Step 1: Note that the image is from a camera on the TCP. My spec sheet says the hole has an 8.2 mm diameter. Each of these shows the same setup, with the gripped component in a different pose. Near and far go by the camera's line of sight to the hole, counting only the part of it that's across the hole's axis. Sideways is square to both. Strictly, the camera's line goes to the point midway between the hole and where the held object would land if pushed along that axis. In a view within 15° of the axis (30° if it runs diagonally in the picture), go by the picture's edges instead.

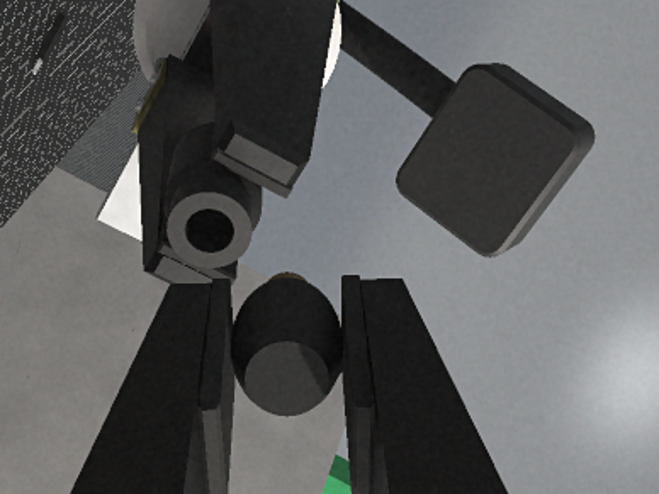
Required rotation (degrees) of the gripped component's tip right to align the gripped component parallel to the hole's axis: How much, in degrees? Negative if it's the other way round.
-1
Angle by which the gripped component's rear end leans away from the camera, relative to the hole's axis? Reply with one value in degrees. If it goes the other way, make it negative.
-8
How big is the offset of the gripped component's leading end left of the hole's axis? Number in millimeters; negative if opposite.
-13
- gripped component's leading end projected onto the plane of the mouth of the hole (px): (286, 219)

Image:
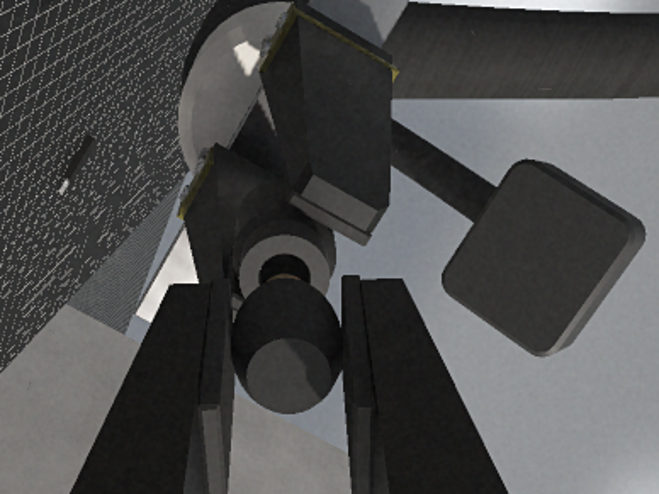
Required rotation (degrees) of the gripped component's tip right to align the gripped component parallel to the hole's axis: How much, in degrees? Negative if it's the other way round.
1
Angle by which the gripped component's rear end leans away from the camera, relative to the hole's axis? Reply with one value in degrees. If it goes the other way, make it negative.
-1
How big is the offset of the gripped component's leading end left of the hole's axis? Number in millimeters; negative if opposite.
0
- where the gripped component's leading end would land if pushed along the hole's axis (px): (284, 269)

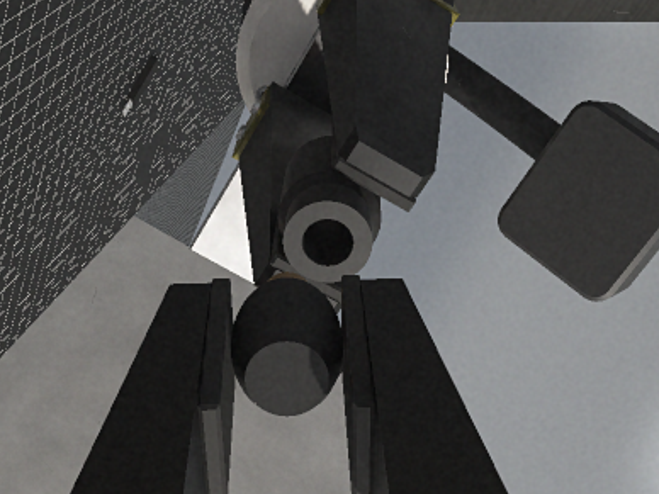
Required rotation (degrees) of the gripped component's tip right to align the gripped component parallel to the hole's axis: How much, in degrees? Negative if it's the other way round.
3
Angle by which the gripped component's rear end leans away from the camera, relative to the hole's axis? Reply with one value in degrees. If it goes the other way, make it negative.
-5
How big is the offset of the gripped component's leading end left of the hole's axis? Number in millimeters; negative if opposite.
5
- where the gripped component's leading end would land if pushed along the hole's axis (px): (293, 246)

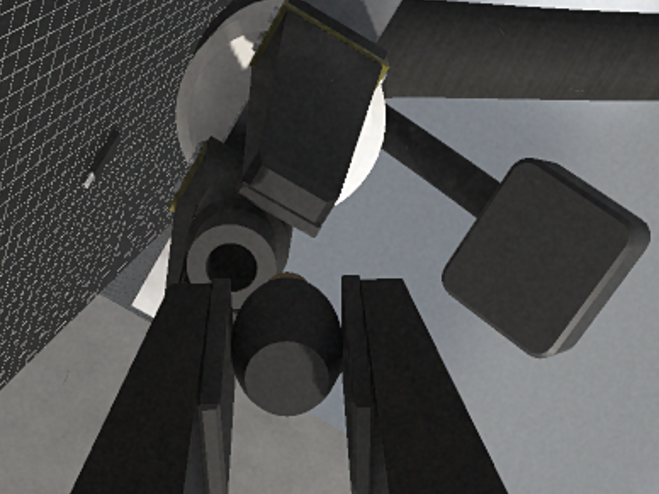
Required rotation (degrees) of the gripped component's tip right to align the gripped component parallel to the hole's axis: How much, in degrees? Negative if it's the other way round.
3
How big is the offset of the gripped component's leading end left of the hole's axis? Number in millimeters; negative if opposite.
-9
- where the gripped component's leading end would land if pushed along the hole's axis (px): (291, 265)

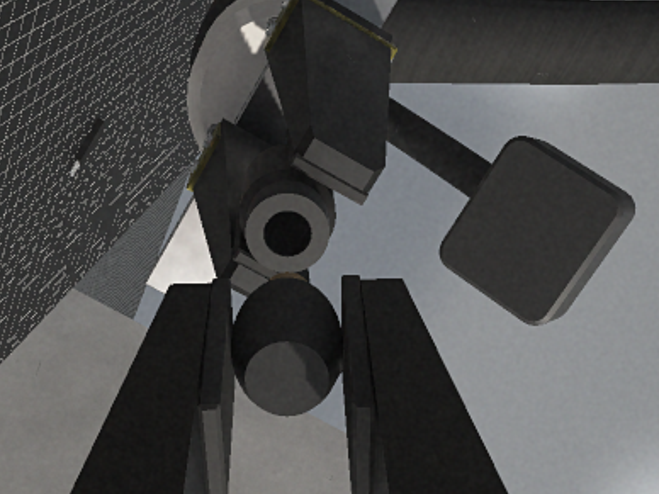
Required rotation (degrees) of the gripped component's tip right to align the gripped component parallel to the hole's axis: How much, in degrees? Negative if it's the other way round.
0
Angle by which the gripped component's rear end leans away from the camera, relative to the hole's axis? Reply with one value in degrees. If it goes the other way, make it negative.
0
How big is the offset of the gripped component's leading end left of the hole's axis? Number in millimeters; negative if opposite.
0
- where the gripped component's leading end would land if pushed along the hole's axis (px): (287, 233)

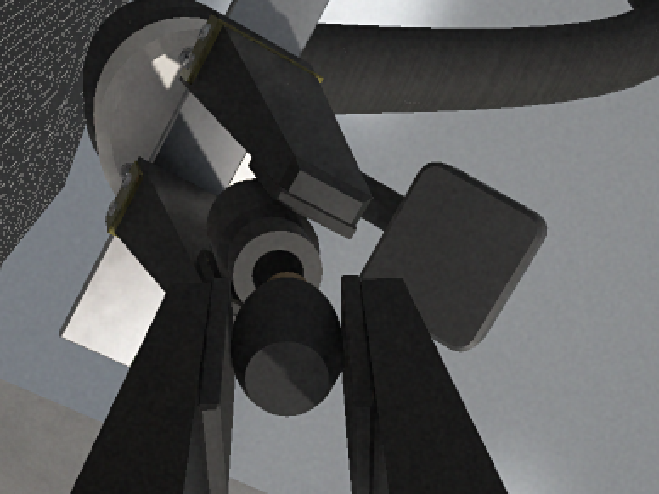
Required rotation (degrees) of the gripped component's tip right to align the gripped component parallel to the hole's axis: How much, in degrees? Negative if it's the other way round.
-10
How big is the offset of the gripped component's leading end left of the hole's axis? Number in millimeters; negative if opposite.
0
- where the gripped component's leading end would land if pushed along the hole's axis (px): (274, 267)

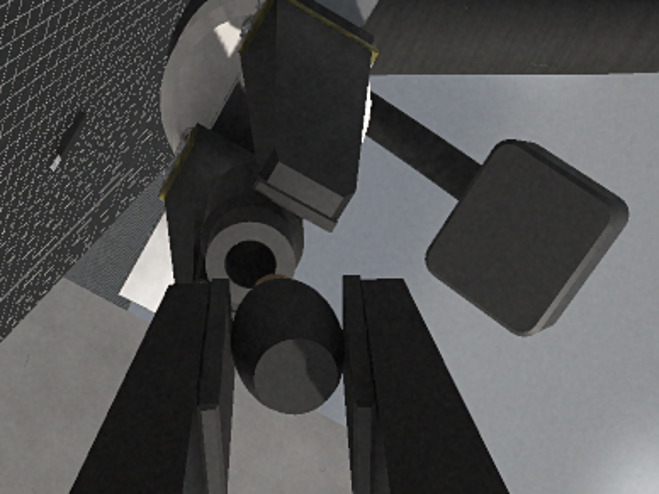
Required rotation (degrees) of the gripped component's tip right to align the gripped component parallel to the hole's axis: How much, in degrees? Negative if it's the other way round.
6
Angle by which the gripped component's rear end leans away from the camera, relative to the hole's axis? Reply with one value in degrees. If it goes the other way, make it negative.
-3
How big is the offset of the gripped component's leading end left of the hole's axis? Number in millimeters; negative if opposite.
-4
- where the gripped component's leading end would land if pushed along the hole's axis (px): (275, 262)

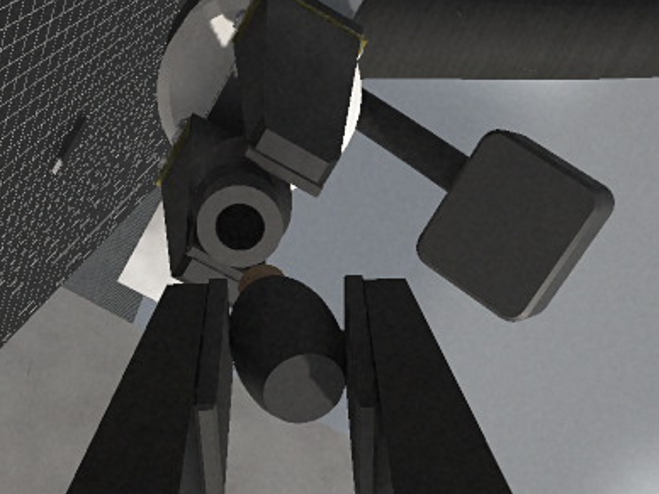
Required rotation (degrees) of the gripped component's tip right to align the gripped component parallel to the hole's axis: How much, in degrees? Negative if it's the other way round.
13
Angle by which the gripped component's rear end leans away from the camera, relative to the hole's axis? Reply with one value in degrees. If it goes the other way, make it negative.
5
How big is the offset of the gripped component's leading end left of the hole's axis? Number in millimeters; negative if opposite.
-4
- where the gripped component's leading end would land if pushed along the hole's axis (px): (265, 233)
